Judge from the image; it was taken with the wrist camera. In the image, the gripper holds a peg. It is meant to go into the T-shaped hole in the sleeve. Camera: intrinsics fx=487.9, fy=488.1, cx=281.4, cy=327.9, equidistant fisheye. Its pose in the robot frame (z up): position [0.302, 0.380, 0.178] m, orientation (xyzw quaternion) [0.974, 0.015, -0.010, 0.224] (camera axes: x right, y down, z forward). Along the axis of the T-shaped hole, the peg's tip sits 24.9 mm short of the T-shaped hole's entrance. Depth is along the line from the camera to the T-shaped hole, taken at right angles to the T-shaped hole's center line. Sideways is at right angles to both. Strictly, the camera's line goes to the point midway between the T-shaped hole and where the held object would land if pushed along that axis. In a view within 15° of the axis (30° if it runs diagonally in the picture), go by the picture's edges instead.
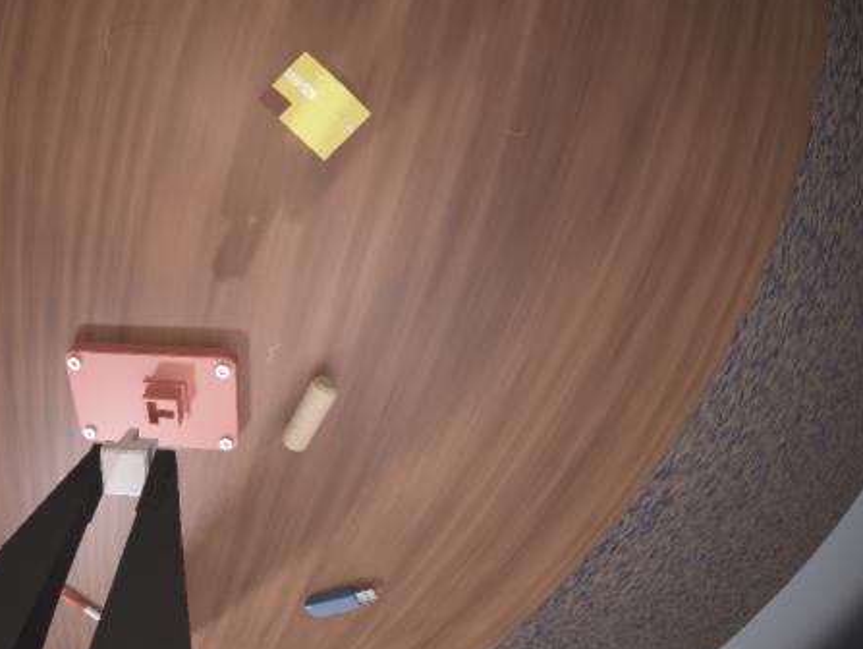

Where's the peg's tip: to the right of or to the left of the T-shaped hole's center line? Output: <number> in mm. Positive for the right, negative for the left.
-1.9
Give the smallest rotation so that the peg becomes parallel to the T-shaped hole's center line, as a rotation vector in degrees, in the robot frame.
[21, -5, 0]
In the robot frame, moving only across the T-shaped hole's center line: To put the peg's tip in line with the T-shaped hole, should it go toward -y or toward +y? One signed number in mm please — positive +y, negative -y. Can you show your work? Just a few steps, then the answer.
Move to the right ≈ 1.9 mm, along [0.91, -0.40, 0.00]
Move away from the viewer ≈ 4.6 mm, along [-0.40, -0.91, 0.00]
y: 1.9 × -0.4 + 4.6 × -0.91 = -4.9 mm
Final answer: -4.9
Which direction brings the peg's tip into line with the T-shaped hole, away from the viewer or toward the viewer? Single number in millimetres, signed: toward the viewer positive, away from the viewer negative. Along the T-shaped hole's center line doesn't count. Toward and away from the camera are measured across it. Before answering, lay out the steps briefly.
Tip at [144, 442], T-shaped hole at [160, 413]
Gap along the axis ≈ 24.9 mm
Pushed straight in, it lands at [159, 403]
Its miss has a component of 8.8 px toward the viewer
Scale that way ≈ 1.89 px/mm
Offset = 8.8 / 1.89 = 4.7 mm
Final answer: -4.7
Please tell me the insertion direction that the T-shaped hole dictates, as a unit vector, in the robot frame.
[0.00, 0.00, -1.00]
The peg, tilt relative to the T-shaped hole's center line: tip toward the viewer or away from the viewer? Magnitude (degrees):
Away, 21°
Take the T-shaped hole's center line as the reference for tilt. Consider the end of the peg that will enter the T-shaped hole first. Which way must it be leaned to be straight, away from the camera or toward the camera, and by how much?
Toward the camera, 21°
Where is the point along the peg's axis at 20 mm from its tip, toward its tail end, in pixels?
[132, 461]
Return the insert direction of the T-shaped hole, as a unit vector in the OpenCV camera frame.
[0.03, -0.44, 0.90]
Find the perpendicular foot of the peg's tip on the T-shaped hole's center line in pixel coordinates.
[145, 452]
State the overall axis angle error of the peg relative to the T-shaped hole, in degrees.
22°
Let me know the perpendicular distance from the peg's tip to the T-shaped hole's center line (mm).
5.0 mm
